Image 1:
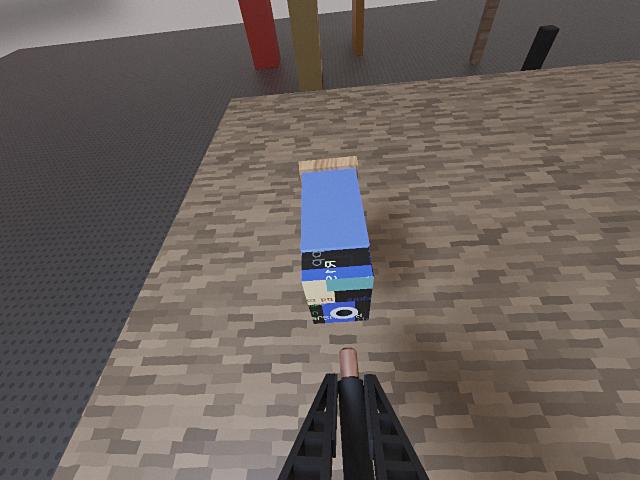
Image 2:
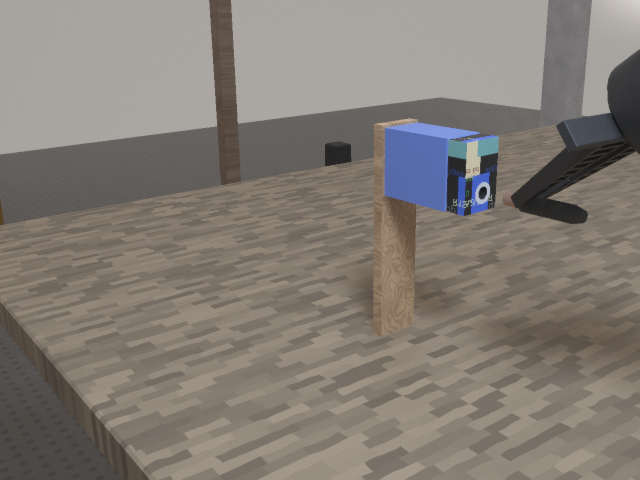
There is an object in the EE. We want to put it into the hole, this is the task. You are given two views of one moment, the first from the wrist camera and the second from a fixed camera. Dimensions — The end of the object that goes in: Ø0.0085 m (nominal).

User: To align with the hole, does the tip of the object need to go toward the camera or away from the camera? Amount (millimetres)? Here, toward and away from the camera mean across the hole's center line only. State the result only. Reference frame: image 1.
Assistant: 0.0 mm
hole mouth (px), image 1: [344, 312]
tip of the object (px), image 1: [347, 349]
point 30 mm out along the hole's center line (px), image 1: [349, 375]
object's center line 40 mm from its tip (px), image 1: [357, 455]
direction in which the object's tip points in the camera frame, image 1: [-0.03, -0.78, 0.63]
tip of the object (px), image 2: [505, 198]
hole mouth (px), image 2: [482, 193]
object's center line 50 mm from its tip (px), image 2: [575, 214]
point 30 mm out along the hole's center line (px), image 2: [520, 202]
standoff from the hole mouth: 18.5 mm
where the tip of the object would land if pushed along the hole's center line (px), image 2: [482, 193]
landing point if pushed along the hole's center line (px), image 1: [344, 312]
